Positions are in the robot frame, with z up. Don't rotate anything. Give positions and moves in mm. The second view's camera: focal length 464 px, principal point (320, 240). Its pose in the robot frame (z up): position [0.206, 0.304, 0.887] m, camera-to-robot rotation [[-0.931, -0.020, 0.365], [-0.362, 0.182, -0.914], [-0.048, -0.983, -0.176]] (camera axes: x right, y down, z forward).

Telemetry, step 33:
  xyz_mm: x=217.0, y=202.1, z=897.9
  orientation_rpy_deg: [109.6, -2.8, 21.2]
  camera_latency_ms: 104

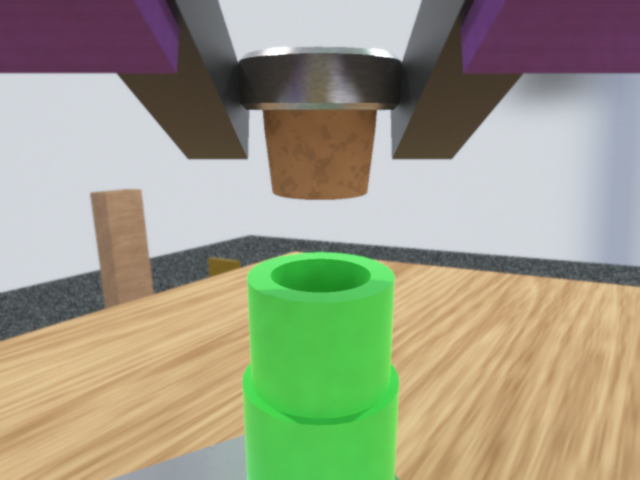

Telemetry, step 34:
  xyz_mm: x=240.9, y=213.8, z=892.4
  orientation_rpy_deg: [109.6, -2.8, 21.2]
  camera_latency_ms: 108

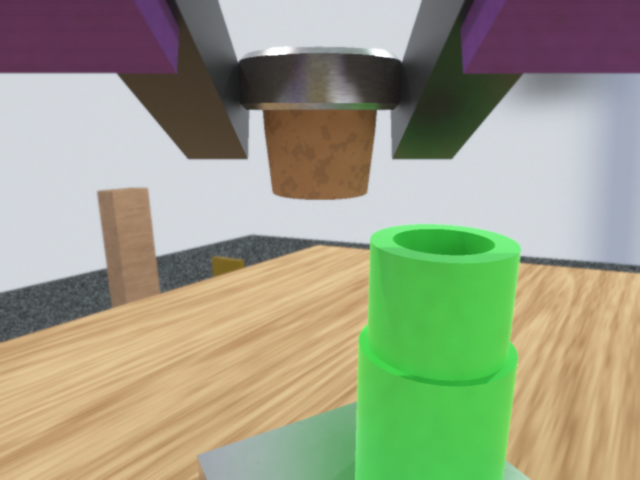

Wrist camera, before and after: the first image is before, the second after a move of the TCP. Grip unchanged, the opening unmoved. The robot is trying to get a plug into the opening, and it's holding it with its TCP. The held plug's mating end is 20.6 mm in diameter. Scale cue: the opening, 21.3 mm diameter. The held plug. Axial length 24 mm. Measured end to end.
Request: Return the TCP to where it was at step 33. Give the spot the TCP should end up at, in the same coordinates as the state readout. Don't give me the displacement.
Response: x=217.0, y=202.1, z=897.9
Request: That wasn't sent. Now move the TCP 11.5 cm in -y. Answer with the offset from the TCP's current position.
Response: x=0.0, y=-115.0, z=0.0
